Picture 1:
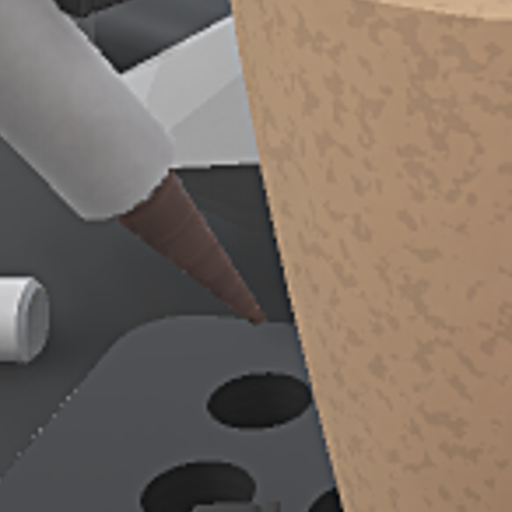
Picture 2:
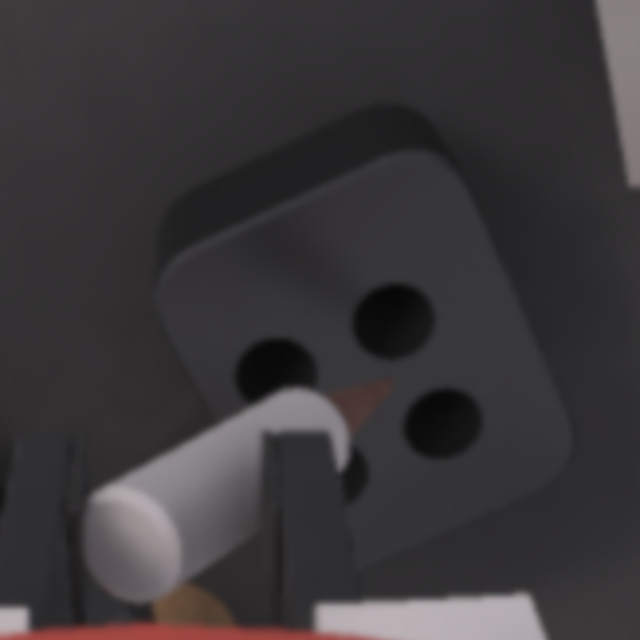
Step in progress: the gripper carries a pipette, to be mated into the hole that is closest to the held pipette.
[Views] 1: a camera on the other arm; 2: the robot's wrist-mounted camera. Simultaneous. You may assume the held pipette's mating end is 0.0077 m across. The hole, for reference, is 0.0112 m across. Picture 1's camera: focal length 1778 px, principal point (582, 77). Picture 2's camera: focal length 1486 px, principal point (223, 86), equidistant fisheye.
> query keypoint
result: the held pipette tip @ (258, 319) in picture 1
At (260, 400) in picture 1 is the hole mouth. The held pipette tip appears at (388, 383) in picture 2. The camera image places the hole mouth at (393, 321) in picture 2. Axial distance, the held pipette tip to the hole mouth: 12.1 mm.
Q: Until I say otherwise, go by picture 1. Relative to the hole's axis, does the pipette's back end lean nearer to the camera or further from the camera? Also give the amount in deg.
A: Nearer, 16 deg

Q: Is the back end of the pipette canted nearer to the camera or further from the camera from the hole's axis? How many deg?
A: Nearer, 16 deg

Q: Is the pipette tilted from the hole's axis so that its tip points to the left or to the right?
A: Right

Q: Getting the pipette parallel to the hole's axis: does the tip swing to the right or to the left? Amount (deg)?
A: Left, 28 deg

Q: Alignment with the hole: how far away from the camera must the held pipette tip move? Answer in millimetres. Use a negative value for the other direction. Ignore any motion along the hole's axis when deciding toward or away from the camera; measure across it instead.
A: +3.9

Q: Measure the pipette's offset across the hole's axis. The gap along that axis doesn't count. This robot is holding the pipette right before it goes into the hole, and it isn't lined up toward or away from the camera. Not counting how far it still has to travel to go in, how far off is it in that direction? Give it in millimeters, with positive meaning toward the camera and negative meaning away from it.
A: +3.9 mm
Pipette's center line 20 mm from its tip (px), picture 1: (148, 199)
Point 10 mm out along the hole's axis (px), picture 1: (253, 319)
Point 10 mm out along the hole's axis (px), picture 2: (404, 352)
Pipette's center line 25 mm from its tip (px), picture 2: (298, 440)
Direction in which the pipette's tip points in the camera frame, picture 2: [0.49, -0.08, 0.87]
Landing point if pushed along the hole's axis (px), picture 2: (376, 344)
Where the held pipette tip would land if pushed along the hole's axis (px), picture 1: (266, 419)
